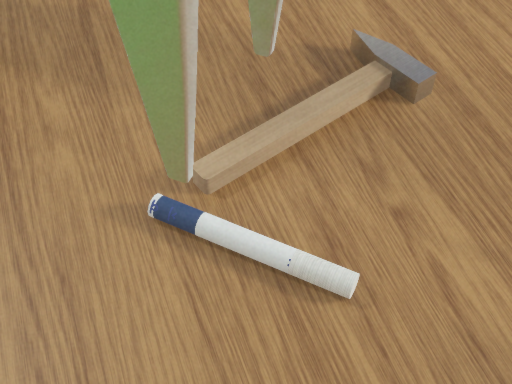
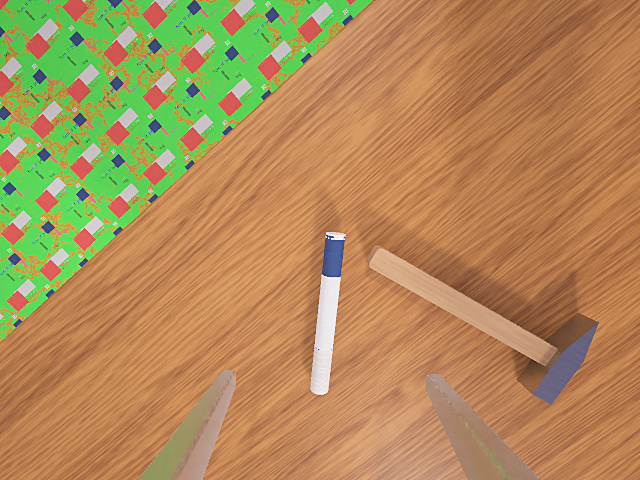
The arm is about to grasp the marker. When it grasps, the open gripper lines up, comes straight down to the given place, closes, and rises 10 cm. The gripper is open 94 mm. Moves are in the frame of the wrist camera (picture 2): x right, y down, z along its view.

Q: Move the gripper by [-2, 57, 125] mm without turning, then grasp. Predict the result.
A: It's held firmly, and lifts cleanly.

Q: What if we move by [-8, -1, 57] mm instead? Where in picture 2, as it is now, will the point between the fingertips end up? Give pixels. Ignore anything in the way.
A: [316, 340]

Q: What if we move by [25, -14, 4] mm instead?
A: [379, 349]

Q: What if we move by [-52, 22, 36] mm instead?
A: [243, 389]

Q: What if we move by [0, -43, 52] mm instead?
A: [328, 280]
